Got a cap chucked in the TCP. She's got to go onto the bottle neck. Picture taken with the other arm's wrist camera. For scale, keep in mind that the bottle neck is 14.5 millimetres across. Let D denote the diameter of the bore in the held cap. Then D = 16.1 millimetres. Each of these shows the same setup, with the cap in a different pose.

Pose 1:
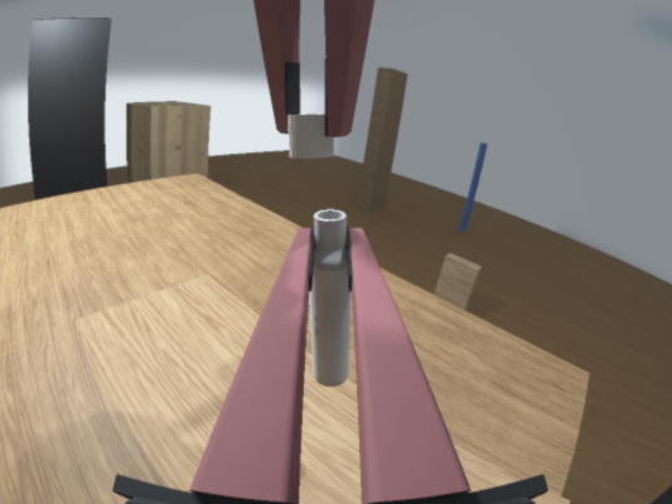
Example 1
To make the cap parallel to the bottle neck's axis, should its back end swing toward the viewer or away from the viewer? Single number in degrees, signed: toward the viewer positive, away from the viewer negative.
3
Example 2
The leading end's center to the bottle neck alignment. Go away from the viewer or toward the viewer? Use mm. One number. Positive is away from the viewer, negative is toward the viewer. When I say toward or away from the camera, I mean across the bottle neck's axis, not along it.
-7.0
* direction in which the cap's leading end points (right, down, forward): [0.02, 0.94, 0.35]

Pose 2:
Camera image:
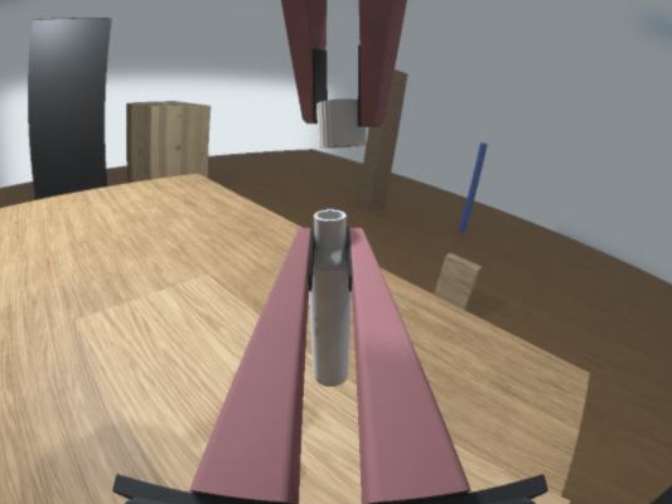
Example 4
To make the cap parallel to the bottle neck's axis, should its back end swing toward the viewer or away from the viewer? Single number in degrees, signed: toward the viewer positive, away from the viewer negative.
12
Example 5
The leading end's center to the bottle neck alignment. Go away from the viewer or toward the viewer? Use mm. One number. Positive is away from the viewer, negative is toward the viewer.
0.7
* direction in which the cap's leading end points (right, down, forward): [0.05, 0.98, 0.19]

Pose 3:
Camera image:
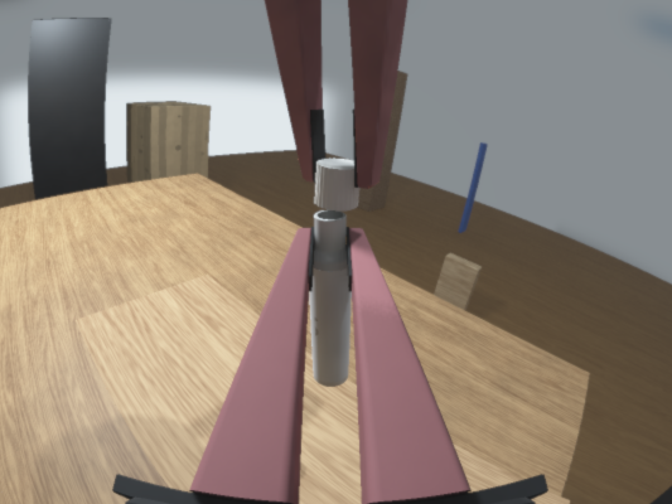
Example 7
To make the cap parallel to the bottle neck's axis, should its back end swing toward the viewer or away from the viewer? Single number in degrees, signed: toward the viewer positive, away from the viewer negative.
-2
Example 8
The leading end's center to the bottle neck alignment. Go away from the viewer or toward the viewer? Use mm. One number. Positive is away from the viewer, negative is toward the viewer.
-4.7
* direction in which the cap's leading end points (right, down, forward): [-0.06, 0.90, 0.43]

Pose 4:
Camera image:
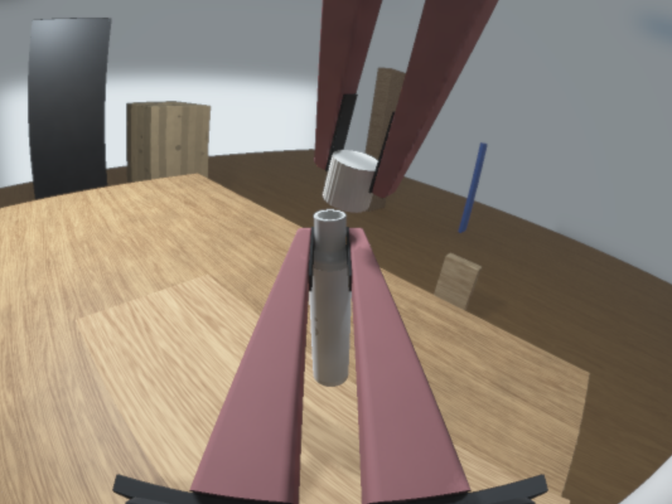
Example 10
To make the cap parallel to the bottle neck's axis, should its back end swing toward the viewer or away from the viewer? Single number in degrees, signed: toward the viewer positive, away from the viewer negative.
-10
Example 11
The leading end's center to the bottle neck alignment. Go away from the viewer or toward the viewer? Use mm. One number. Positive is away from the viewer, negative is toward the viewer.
7.3
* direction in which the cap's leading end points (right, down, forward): [-0.22, 0.81, 0.54]

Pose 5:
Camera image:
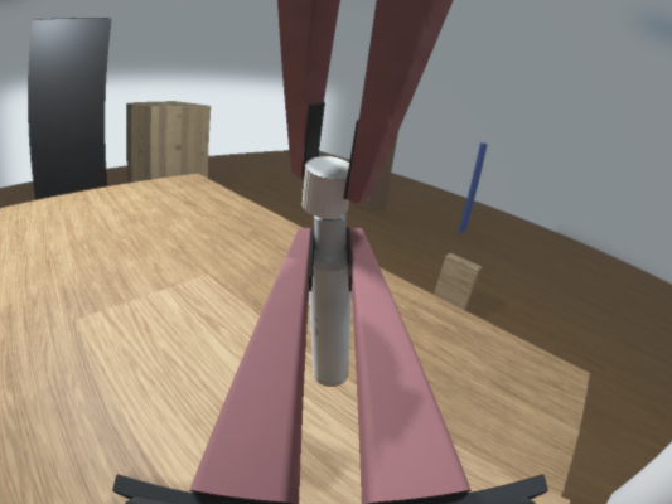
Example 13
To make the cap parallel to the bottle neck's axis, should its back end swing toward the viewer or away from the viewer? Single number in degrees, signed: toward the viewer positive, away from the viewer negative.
-14
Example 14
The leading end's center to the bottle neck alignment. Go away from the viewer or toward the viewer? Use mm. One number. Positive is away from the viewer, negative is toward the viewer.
4.2
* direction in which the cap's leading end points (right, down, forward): [-0.12, 0.79, 0.60]
